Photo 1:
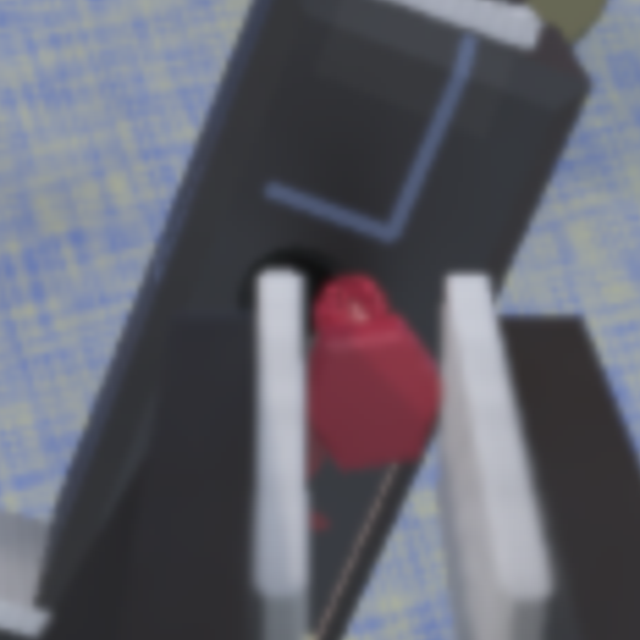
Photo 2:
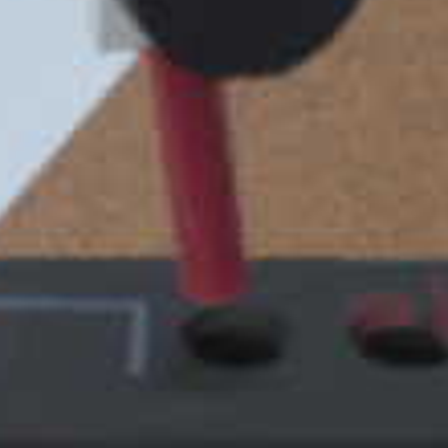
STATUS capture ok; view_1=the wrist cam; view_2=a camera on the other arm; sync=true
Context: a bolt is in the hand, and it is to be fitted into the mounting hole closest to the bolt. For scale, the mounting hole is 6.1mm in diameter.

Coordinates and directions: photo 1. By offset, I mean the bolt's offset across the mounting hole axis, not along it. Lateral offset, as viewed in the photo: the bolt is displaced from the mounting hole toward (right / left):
Right
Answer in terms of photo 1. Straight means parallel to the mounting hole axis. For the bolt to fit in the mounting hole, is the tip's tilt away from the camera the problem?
Yes
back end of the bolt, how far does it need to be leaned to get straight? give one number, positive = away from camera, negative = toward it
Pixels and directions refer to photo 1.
+7°
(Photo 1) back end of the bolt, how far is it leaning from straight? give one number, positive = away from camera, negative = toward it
-7°
